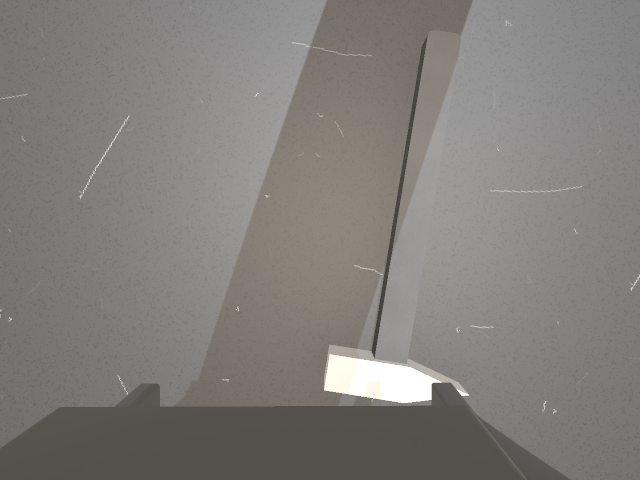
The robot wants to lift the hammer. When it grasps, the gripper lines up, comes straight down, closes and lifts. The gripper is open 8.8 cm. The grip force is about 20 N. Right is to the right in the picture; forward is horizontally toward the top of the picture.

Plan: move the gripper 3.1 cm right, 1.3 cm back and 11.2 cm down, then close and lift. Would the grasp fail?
No

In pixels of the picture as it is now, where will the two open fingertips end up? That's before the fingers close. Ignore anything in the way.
[285, 347] and [439, 346]

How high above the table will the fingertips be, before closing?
0.7 cm

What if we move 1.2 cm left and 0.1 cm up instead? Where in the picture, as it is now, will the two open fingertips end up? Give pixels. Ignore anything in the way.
[123, 402] and [394, 401]

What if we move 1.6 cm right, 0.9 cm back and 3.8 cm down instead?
[233, 386] and [449, 385]

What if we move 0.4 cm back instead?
[160, 412] and [430, 412]

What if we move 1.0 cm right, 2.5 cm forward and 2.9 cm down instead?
[214, 307] and [440, 306]

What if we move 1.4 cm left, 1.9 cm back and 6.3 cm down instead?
[179, 387] and [368, 386]

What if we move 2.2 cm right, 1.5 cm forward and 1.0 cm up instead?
[218, 364] and [511, 362]

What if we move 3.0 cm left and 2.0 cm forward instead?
[67, 340] and [337, 339]
